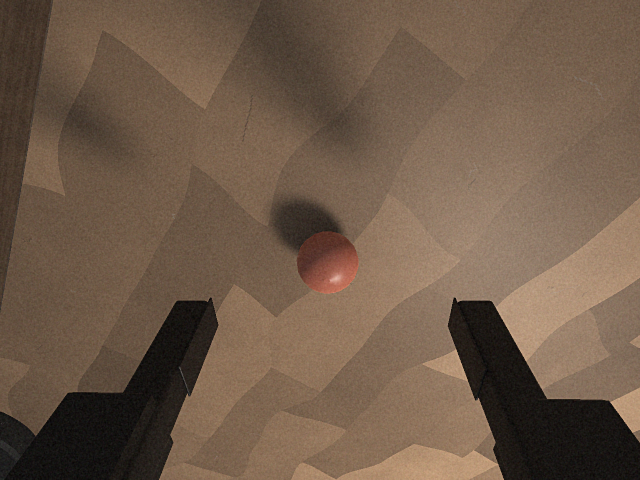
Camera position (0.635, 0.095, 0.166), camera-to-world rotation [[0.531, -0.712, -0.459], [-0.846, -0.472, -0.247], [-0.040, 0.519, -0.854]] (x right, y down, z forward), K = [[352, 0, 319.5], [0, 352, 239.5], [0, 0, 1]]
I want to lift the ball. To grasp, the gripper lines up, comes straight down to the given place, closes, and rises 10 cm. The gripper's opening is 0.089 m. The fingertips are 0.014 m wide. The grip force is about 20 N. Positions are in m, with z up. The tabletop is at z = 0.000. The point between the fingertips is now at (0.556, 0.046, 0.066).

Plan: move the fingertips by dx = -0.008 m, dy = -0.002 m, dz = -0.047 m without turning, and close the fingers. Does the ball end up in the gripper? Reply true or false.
true

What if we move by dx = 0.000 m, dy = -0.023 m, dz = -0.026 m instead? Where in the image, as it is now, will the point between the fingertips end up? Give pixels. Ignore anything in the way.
(373, 293)

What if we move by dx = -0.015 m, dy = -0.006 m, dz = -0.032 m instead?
(325, 290)

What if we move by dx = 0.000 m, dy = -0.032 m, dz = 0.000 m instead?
(397, 345)

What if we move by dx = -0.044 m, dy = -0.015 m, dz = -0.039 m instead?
(310, 324)
